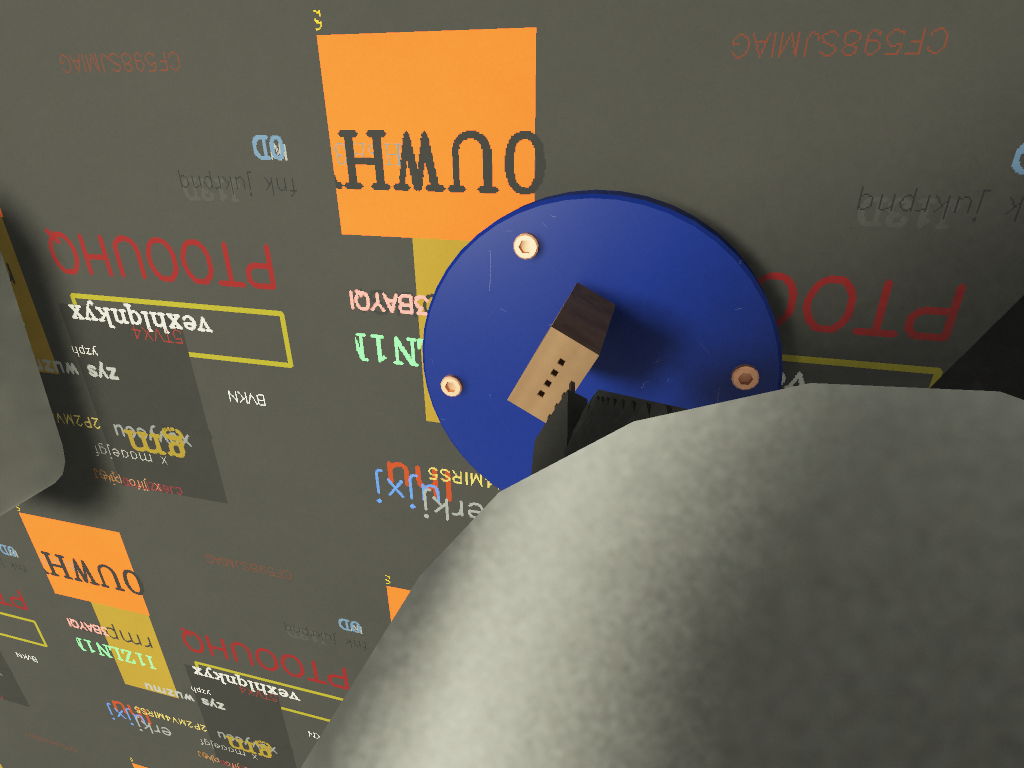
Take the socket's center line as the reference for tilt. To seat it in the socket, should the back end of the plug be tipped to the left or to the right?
left
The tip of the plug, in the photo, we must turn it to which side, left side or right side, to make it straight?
right
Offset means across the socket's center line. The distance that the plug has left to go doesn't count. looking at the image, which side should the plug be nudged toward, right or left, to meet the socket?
left
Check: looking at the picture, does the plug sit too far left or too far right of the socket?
Too far right
